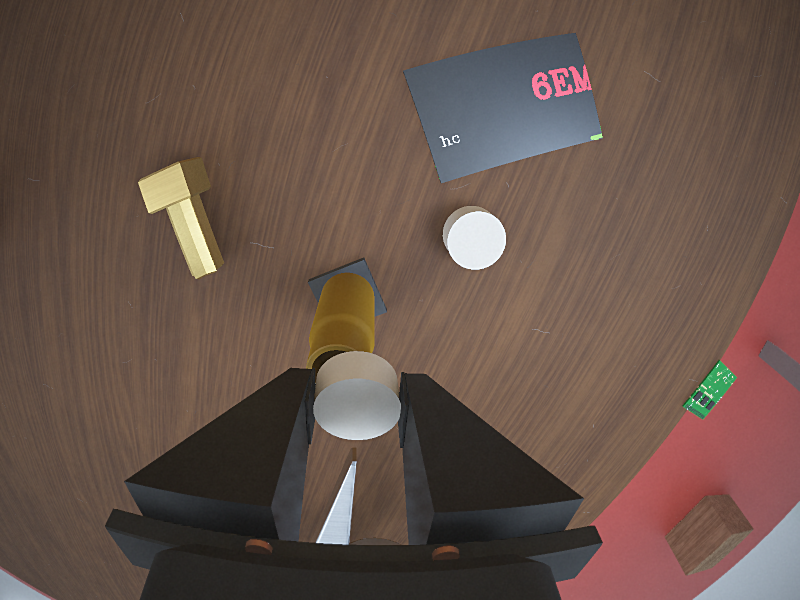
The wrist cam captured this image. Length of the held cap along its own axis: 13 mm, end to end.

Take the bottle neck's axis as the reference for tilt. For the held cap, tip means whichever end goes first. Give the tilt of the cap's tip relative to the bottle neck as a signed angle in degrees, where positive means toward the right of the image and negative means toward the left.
-2.6°

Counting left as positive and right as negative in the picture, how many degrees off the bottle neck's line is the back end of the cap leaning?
-2.6°

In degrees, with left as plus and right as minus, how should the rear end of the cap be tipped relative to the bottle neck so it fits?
+2.6°

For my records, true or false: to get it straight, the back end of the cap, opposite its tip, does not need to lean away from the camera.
True

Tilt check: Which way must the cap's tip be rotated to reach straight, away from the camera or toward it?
The tip must be rotated 4.6° away from the camera.

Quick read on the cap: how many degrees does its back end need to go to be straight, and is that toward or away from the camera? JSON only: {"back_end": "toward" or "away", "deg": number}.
{"back_end": "toward", "deg": 4.6}

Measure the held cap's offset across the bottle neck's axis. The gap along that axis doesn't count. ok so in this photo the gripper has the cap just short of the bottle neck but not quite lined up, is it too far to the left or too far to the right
too far to the right
